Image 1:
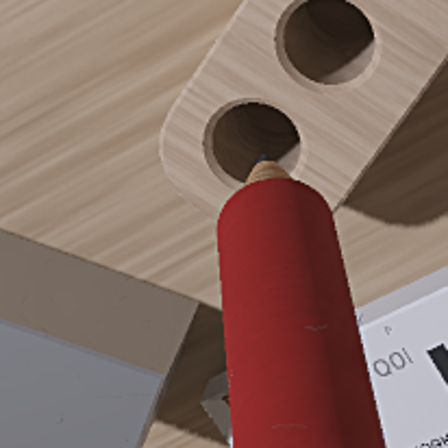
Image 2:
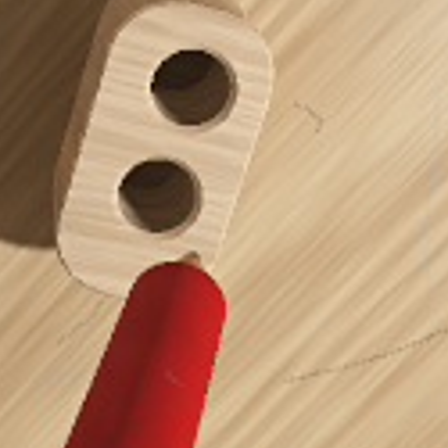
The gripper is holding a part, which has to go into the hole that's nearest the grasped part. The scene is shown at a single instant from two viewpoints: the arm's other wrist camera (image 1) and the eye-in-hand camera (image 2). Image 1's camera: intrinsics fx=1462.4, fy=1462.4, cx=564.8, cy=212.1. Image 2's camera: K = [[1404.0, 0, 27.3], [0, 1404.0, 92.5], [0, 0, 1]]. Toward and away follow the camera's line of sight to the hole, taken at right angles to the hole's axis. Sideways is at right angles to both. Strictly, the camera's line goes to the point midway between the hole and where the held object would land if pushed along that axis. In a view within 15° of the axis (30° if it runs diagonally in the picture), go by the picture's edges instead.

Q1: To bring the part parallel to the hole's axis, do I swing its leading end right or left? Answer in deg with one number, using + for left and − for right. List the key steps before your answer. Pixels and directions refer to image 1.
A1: Leading end at [265, 158]
50 mm back along its center line: [299, 379]
If it were straight, that would be at [180, 350]
The difference has a component of 121.0 px right
At about 10.87 px/mm, that's 121.0 / 10.87 = 11.1 mm
Its rear end leans asin(11.1 / 50) = 13° that way, so its leading end points left
So: -13

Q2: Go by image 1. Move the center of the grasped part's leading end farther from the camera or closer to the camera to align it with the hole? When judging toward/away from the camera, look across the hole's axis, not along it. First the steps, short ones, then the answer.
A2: Image 1: leading end at [265, 158], hole at [328, 43]
Image 2: leading end at [193, 255], hole at [157, 198]
Let g be the gap along the axis, d the offset away from image 1's camera, and s the offset to the right in image 1
s ≈ -1.6 mm
In image 1 it looks 16.2 mm out along the axis: 0.3 g + 0.95 d + 0.01 s = 16.2
In image 2 it looks 9.4 mm out along the axis: 0.33 g - 0.89 d - 0.31 s = 9.4
Solving: g = 39.4 mm, d = 4.6 mm
So: Closer
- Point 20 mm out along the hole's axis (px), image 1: [311, 84]
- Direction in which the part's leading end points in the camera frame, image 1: [-0.24, -0.45, 0.86]
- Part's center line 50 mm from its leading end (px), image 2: [141, 415]
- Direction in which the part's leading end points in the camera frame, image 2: [0.23, -0.25, 0.94]
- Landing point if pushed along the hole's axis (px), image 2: [169, 173]
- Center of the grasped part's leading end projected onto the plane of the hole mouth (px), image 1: [306, 66]

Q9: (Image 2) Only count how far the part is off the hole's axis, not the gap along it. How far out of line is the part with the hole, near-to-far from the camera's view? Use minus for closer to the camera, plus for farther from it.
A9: -3.8 mm

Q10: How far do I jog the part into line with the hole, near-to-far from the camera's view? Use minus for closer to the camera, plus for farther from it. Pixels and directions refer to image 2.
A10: +3.8 mm
